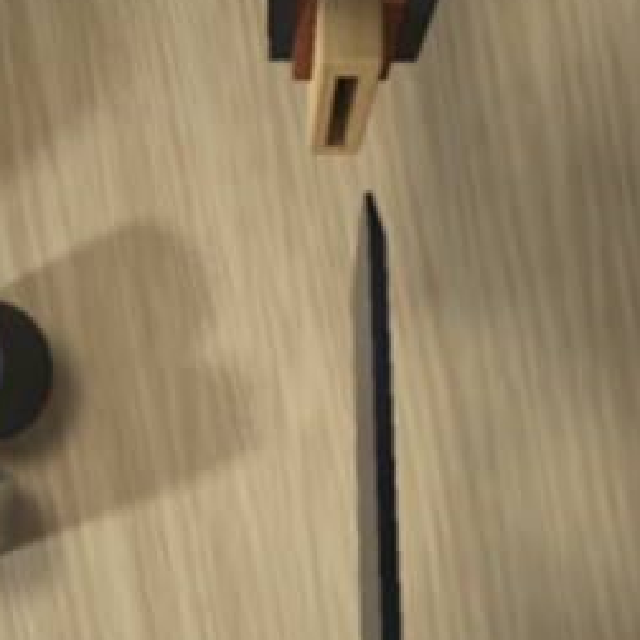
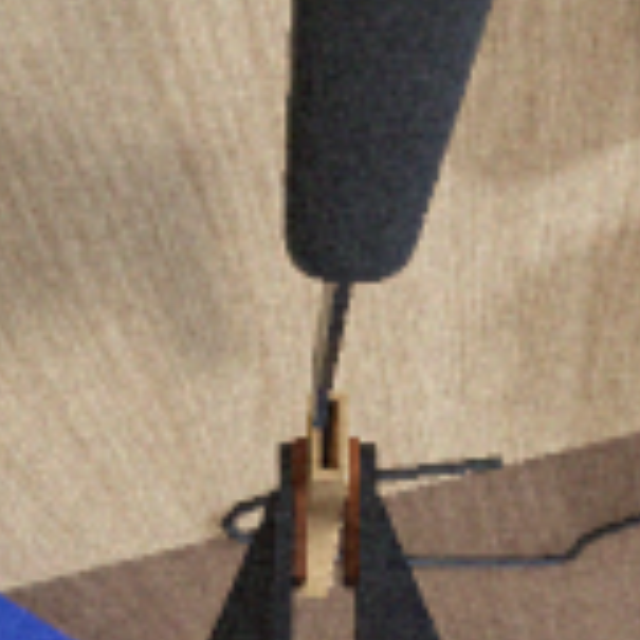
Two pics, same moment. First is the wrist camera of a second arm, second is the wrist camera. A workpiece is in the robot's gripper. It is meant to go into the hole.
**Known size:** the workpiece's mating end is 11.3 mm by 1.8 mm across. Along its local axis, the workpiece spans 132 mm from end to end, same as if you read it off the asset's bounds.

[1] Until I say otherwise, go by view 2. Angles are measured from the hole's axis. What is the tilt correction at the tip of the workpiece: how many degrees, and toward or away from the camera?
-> 10° toward the camera
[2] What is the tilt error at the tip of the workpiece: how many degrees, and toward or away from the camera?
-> 10° away from the camera
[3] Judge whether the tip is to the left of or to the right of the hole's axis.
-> left
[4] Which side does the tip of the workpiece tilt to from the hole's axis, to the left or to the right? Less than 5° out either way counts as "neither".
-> neither
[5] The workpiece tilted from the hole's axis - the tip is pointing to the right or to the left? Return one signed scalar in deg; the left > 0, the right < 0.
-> +1
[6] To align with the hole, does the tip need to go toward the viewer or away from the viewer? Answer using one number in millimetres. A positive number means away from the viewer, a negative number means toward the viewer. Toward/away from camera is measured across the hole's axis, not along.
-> +0.6
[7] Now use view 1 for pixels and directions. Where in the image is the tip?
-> (365, 203)
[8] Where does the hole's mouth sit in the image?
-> (341, 114)
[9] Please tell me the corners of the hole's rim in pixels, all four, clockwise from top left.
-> (335, 75), (362, 75), (346, 147), (324, 147)
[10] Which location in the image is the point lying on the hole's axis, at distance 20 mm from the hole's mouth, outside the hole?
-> (341, 285)
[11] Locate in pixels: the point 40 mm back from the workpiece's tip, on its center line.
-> (376, 562)
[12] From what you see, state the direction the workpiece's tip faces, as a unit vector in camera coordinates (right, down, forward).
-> [0.01, -0.97, 0.23]
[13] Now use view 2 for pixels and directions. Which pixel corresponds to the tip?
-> (315, 407)
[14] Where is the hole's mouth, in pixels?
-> (329, 434)
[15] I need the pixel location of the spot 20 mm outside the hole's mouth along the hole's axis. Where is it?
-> (336, 377)
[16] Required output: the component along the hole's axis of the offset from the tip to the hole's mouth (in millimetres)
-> 10.6 mm
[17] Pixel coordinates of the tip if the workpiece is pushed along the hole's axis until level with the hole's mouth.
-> (313, 435)
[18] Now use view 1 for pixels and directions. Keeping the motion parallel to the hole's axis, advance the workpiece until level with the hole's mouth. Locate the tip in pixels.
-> (365, 113)
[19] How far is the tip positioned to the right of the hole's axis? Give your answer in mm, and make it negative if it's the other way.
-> +2.7
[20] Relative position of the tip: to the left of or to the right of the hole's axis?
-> right
